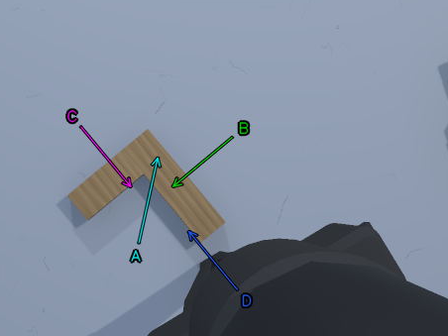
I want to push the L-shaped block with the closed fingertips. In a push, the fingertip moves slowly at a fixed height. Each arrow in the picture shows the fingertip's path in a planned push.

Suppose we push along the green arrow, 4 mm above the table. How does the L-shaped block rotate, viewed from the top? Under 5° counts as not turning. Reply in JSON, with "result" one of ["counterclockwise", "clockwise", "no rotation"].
{"result": "clockwise"}
